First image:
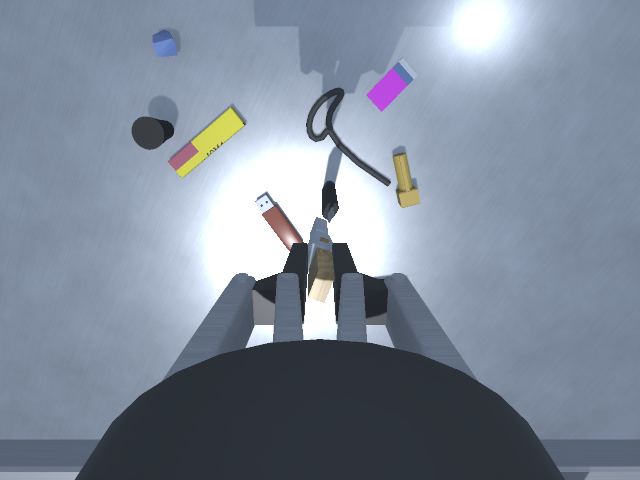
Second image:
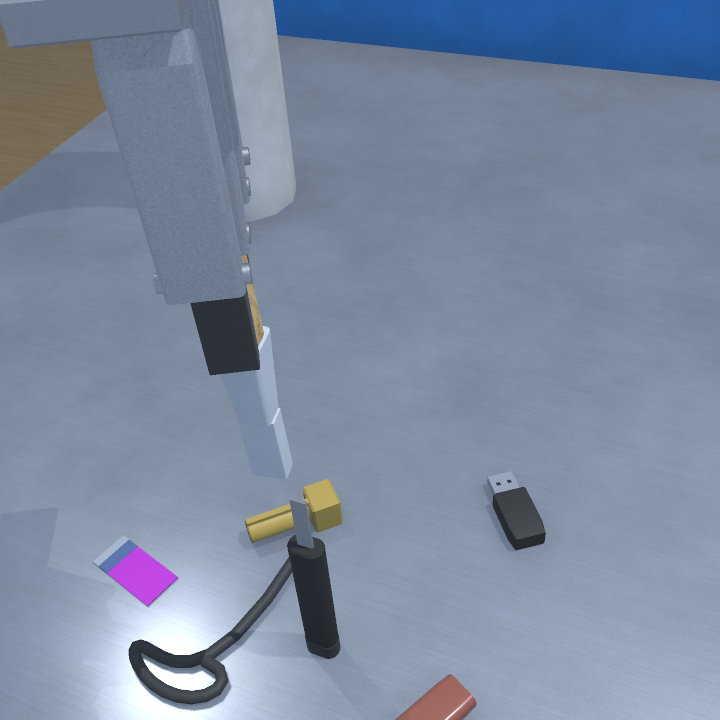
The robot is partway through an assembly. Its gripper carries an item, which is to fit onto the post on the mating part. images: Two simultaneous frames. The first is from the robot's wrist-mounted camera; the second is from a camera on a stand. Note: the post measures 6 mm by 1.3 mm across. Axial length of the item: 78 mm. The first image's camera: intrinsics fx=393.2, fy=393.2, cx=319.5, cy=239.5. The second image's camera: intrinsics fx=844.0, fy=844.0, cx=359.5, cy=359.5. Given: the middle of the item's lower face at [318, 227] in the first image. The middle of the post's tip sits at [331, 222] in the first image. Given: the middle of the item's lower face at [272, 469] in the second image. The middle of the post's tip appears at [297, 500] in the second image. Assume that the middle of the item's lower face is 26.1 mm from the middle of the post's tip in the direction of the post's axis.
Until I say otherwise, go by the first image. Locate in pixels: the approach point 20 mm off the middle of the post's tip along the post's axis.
[332, 232]

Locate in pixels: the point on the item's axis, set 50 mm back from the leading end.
[319, 259]

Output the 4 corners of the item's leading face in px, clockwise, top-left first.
[315, 216], [327, 220], [320, 238], [309, 234]

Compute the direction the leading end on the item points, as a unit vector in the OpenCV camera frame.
[-0.02, -0.31, 0.95]

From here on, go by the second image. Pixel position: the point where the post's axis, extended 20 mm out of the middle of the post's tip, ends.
[290, 460]

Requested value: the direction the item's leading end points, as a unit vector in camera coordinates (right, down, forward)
[0.10, 0.75, 0.66]

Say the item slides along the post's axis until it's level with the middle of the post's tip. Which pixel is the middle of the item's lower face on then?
[283, 522]

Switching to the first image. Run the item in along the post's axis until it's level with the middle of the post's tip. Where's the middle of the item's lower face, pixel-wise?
[318, 214]

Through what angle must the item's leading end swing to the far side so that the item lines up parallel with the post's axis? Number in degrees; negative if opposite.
-2

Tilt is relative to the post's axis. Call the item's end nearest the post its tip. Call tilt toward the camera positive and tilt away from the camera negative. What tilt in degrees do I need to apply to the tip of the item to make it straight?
+2°

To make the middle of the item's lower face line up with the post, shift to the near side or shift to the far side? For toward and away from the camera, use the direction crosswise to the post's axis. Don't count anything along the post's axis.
Far side

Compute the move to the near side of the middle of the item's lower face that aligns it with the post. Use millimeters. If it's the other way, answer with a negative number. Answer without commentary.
-5.4

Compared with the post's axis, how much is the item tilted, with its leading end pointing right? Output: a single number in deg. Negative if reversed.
-1

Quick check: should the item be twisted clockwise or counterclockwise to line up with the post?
clockwise

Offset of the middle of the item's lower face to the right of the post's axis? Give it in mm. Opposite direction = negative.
-7.9

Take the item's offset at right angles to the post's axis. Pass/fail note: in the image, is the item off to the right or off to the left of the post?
Off to the left

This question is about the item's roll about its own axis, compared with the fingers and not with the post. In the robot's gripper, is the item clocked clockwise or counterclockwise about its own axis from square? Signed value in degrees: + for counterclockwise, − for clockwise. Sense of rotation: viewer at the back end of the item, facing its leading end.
-20

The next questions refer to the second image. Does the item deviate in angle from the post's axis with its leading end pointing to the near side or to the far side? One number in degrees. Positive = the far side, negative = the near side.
-1
